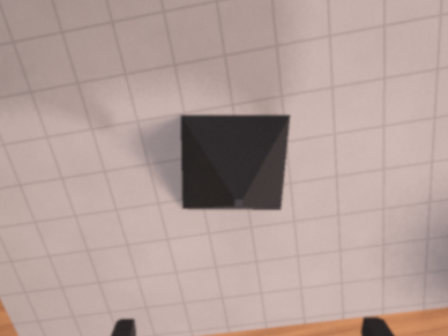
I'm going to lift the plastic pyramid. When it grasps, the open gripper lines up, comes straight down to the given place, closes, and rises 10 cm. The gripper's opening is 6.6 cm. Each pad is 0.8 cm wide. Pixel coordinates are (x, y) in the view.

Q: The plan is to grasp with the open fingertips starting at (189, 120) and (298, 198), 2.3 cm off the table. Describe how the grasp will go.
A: It slips out as the fingers close.
